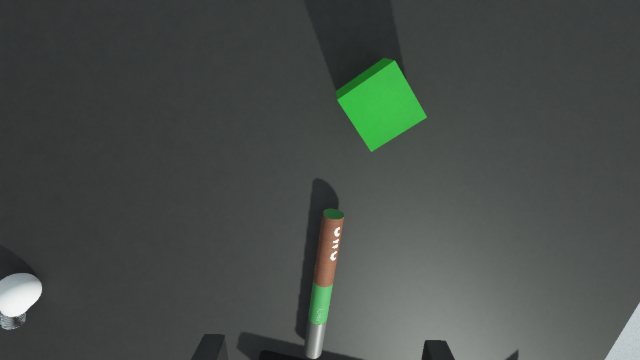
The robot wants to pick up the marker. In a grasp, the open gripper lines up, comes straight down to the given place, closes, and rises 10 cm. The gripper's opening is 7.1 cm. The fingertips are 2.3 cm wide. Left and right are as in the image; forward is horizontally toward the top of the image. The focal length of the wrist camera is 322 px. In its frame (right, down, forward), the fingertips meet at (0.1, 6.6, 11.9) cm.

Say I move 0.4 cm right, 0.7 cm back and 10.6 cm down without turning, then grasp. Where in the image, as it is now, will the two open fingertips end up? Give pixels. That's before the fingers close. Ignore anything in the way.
(280, 224) and (384, 227)

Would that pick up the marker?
No.

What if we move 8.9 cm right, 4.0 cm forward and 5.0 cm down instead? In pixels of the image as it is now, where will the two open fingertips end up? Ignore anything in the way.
(443, 200) and (600, 203)

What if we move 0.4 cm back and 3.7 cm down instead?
(251, 293) and (399, 297)
